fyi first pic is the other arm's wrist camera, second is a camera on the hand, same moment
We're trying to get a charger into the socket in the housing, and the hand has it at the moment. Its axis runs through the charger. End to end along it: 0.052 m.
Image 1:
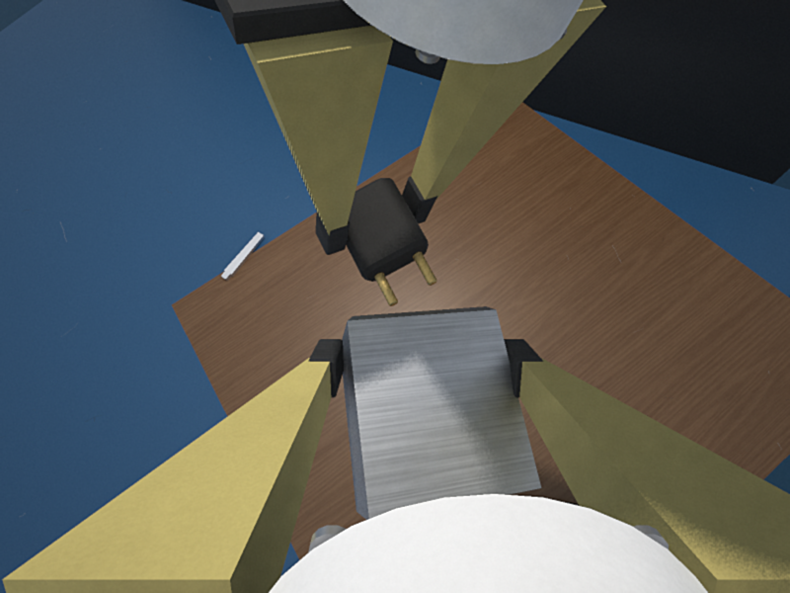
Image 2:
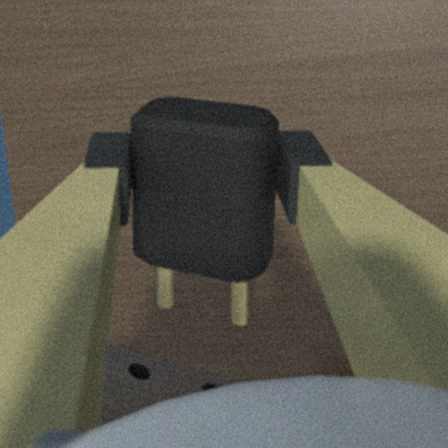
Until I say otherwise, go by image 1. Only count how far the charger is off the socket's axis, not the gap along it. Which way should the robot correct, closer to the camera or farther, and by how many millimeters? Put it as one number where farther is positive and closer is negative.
-4.8 mm
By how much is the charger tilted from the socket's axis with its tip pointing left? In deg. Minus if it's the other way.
-18
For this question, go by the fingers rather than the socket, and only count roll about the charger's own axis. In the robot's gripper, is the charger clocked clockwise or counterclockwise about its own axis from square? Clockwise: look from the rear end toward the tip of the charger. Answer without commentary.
Clockwise
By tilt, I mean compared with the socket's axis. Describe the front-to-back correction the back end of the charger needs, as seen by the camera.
Leaning away from the camera
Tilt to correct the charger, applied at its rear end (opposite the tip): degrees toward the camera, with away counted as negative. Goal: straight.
-7°
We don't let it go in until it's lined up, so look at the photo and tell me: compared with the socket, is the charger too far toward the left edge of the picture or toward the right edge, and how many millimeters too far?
Toward the left edge, 0.7 mm
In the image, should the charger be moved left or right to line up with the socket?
Right
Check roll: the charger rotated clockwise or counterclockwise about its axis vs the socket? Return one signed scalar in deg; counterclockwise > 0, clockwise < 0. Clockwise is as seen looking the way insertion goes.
-22
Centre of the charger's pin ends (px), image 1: [413, 294]
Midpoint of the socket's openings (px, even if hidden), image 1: [421, 328]
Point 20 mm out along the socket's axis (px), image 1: [413, 282]
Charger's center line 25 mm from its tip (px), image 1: [387, 245]
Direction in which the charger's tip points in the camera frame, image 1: [0.45, 0.86, -0.25]
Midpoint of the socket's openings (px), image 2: [176, 381]
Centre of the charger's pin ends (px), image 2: [201, 312]
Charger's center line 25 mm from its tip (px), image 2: [202, 220]
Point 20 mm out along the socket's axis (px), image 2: [204, 312]
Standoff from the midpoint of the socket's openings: 16.9 mm
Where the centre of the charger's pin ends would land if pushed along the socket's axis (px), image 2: [179, 369]
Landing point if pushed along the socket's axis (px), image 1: [420, 331]
